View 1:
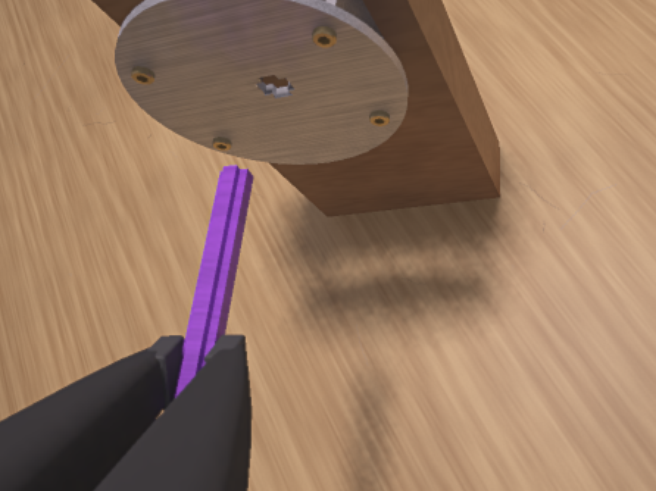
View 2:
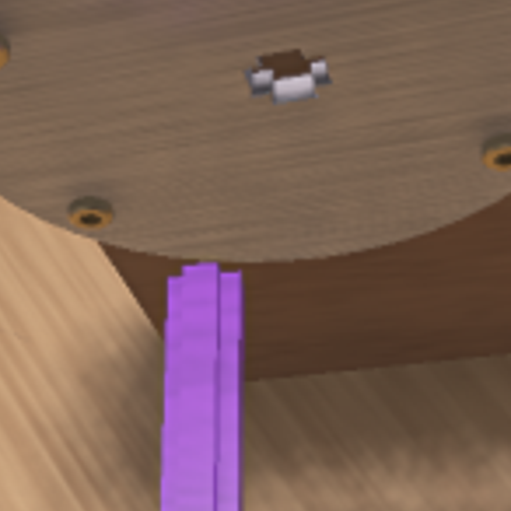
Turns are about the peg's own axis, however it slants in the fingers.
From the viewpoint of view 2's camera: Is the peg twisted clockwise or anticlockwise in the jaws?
anticlockwise
